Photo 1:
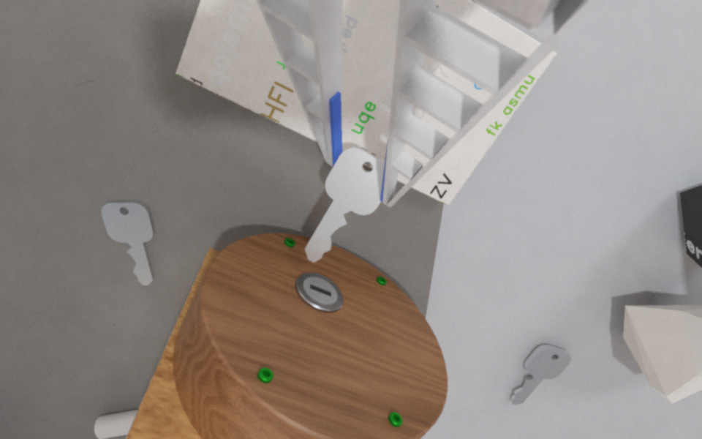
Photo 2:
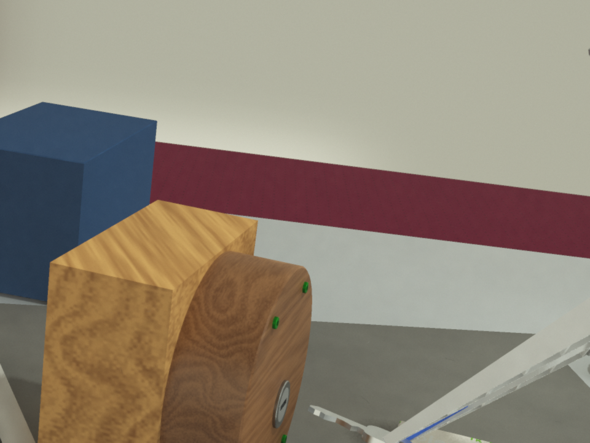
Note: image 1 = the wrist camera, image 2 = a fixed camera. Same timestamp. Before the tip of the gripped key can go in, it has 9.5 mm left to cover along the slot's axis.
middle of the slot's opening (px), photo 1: [320, 290]
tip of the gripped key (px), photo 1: [311, 259]
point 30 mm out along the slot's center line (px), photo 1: [356, 232]
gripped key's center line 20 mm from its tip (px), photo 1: [337, 217]
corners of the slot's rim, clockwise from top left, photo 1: [310, 283], [331, 292], [331, 296], [309, 288]
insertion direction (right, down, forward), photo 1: [-0.46, 0.77, 0.45]
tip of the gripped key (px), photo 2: [309, 407]
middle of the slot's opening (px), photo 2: [283, 404]
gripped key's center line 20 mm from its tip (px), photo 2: [352, 426]
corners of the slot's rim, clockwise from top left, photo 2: [286, 397], [285, 403], [279, 412], [280, 406]
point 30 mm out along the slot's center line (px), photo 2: [352, 421]
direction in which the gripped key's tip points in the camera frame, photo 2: [-0.91, -0.35, 0.22]
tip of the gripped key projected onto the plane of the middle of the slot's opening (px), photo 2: [287, 402]
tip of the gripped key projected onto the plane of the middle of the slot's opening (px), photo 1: [301, 277]

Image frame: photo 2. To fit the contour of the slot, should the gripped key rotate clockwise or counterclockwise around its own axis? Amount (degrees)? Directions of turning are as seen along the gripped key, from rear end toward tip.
15 degrees counterclockwise

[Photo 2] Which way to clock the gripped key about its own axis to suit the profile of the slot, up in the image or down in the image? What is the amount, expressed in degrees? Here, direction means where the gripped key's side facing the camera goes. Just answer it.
15 degrees down

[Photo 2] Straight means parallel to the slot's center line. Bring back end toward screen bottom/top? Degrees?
Toward screen top, 9°

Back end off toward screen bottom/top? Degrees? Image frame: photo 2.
Toward screen bottom, 9°

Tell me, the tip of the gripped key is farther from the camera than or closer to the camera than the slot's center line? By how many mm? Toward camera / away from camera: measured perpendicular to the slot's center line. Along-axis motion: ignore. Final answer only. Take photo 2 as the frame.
9.0 mm farther

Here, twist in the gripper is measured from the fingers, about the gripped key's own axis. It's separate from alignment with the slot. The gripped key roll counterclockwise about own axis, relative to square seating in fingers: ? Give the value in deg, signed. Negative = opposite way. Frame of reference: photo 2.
17

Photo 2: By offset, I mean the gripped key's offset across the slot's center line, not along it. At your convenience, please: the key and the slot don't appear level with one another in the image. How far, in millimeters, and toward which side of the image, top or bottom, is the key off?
Toward the top, 1.2 mm

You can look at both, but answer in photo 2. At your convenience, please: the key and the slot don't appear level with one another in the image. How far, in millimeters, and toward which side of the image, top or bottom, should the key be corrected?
Toward the bottom, 1.2 mm
